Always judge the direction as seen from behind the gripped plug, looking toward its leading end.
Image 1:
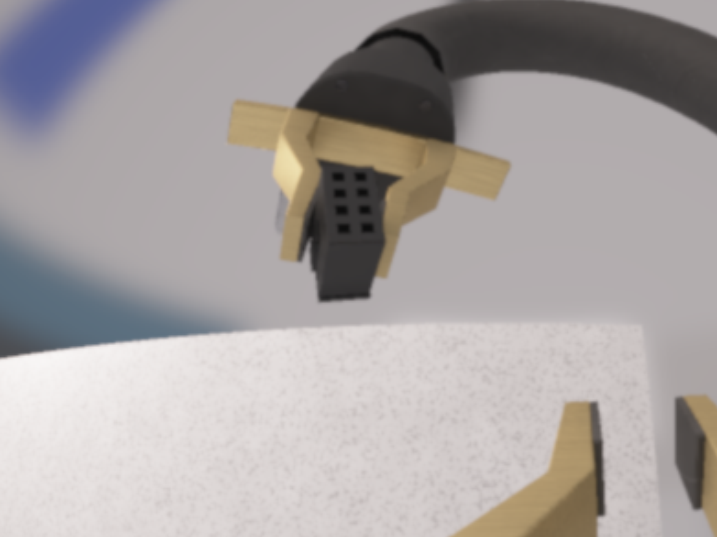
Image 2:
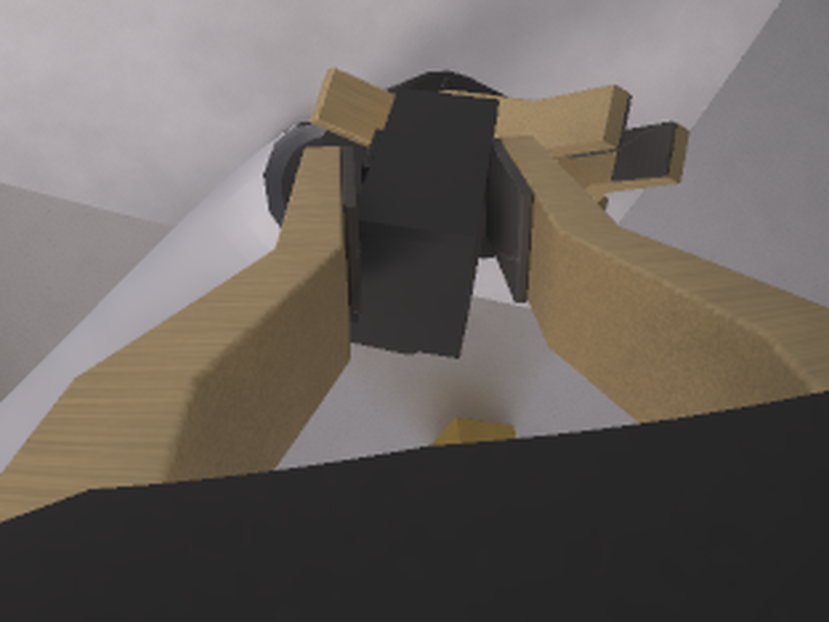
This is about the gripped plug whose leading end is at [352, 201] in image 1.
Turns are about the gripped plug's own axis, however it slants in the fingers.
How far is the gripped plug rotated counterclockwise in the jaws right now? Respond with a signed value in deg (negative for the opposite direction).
-17

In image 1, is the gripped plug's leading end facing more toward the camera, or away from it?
Toward
